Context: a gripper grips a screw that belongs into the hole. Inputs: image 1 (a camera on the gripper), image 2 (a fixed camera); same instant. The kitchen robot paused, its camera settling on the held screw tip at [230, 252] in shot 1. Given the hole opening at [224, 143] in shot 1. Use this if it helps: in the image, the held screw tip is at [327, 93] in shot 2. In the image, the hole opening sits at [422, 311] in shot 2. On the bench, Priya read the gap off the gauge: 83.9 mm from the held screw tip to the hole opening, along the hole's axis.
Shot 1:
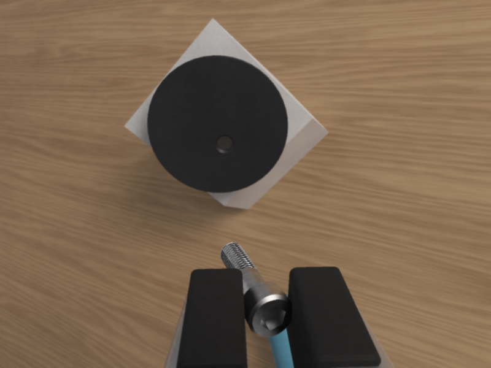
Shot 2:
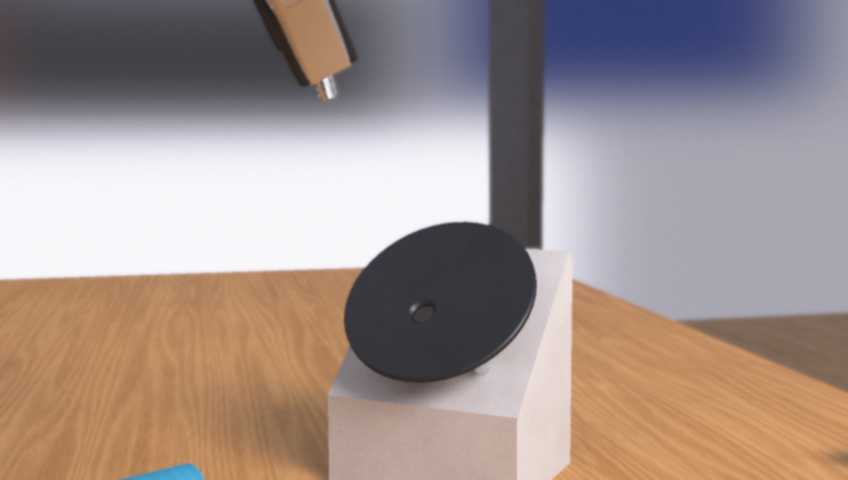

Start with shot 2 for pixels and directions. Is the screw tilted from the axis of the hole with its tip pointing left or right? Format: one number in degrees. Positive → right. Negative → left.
-7
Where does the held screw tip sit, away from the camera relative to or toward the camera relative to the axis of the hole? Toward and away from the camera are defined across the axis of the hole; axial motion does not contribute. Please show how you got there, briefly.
Shot 2: tip at [327, 93], hole at [422, 311]
Shot 1: tip at [230, 252], hole at [224, 143]
Let g be the gap along the axis, d the offset away from shot 2's camera, and s the offset to the right in shot 2
s ≈ 2.9 mm
In shot 2 it looks 55.4 mm out along the axis: 0.68 g + 0.74 d - 0.01 s = 55.4
In shot 1 it looks 2.0 mm across the axis (right is positive): -1.0 d + 0.02 s = 2.0
Solving: g = 83.6 mm, d = -1.9 mm
So: Toward
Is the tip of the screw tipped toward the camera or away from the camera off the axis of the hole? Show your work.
Tip at [327, 93]
10 mm back along its center line: [320, 65]
If it were straight, that would be at [311, 60]
The difference has a component of 6.7 px toward the camera
At about 2.46 px/mm, that's 6.7 / 2.46 = 2.7 mm
Its rear end leans asin(2.7 / 10) = 16° that way, so its tip points away from the camera
So: Away
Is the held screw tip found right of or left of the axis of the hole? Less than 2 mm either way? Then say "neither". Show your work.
Tip at [327, 93], hole at [422, 311]
Gap along the axis ≈ 83.9 mm
Pushed straight in, it lands at [433, 311]
Its miss has a component of 10.1 px right
Scale that way ≈ 3.47 px/mm
Offset = 10.1 / 3.47 = 2.9 mm
So: Right
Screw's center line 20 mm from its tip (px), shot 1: [265, 307]
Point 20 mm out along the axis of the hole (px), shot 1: [224, 160]
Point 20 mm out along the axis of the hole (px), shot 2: [400, 267]
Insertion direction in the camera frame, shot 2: [0.30, 0.65, 0.69]
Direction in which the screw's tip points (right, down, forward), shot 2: [0.08, 0.51, 0.86]
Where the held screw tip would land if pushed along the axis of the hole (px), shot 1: [229, 137]
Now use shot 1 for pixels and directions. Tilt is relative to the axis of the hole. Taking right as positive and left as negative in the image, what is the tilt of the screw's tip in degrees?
-16°
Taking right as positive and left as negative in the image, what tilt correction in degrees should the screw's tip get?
16°
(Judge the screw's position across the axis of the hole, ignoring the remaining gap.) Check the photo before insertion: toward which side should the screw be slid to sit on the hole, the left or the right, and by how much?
The left, 2.1 mm
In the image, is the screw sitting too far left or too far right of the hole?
Right
